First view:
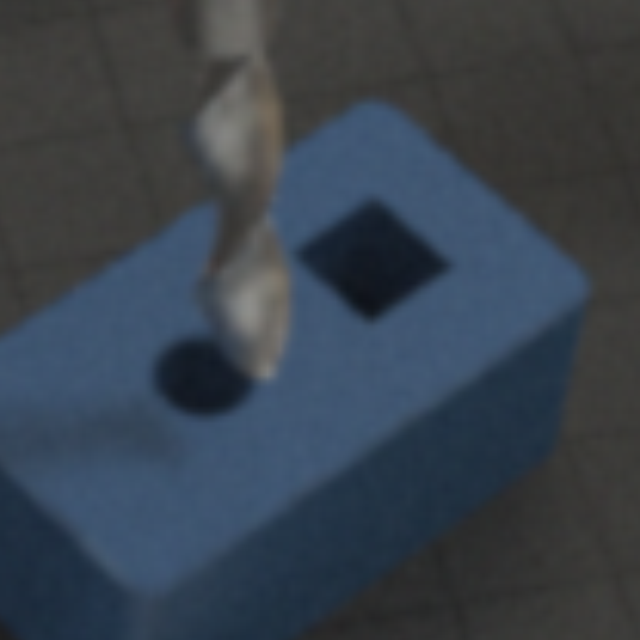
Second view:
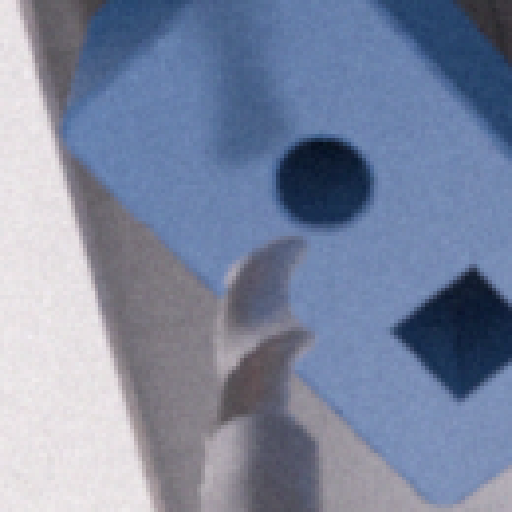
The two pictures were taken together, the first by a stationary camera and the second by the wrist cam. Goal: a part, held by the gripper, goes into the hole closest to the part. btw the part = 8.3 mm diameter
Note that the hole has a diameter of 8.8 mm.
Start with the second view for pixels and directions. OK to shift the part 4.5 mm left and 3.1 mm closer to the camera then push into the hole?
Not yet. That move goes the wrong way. Tilt the part's back end 6° farther from the camera, pivoting on its leading end. Move the part 4.5 mm right and 3.1 mm closer to the camera. Then push it straight in.
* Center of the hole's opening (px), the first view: (203, 373)
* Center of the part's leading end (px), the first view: (244, 346)
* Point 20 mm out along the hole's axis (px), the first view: (217, 232)
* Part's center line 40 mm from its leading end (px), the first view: (226, 29)
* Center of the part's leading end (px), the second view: (268, 264)
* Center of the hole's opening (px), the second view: (323, 184)
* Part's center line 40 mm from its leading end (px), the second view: (263, 458)
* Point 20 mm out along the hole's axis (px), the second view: (320, 284)
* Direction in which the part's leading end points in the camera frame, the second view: [-0.03, -0.50, 0.86]
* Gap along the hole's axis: 10.5 mm
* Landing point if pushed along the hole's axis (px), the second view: (271, 213)
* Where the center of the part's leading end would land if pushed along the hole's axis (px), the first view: (236, 417)
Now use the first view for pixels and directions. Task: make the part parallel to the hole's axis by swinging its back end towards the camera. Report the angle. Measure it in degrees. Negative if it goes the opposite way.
1
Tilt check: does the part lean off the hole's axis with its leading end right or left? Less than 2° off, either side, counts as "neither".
Right
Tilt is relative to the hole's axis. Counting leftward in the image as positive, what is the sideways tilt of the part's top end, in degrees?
6°
